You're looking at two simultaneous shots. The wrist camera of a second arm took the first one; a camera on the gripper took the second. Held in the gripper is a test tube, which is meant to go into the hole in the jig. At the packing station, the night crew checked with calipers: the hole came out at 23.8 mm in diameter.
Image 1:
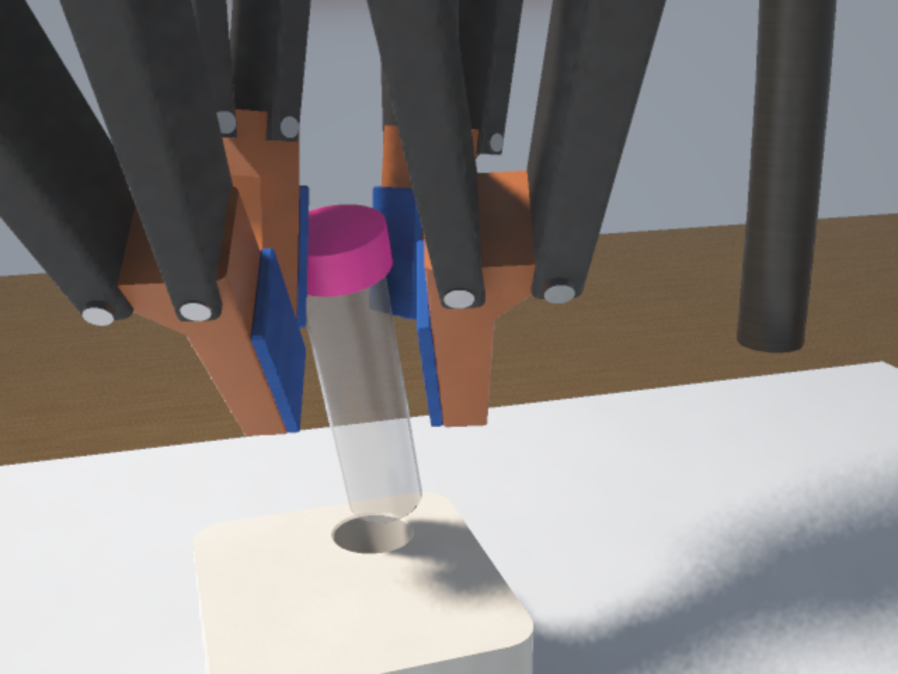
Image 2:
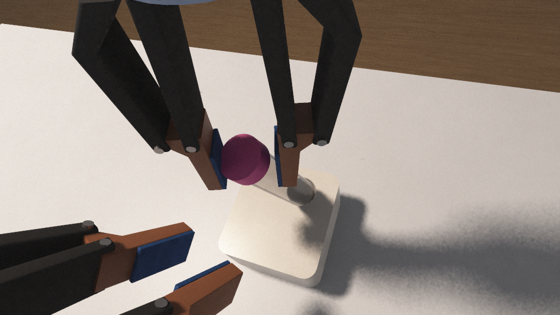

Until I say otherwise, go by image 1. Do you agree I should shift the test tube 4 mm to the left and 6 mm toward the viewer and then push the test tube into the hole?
No. That move goes the wrong way. Swing the test tube's upper end 7° to the right and 15° away from the viewer, pivoting on its lower end. Shift the test tube 4 mm to the left and 6 mm away from the viewer. Then guide it straight in.
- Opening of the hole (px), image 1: (372, 532)
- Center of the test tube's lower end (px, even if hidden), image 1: (385, 498)
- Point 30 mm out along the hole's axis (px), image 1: (369, 441)
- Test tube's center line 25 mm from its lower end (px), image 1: (372, 432)
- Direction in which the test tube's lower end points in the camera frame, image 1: [0.11, 0.82, 0.56]
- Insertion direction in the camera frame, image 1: [0.01, 0.95, 0.31]
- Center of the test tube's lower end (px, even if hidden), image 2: (299, 192)
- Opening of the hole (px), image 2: (301, 190)
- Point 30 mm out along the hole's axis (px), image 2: (296, 174)
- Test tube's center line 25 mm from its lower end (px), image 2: (287, 184)
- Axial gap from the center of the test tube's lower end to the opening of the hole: 14 mm
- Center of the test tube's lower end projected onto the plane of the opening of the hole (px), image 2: (302, 199)
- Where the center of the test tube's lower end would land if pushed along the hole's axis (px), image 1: (387, 541)
